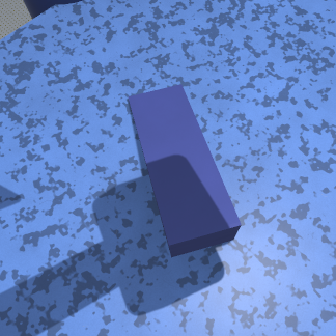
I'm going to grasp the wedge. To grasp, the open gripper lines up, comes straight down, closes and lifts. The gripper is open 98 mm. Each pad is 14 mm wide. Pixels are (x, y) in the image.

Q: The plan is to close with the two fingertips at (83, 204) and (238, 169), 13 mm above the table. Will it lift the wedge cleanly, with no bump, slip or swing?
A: Yes.
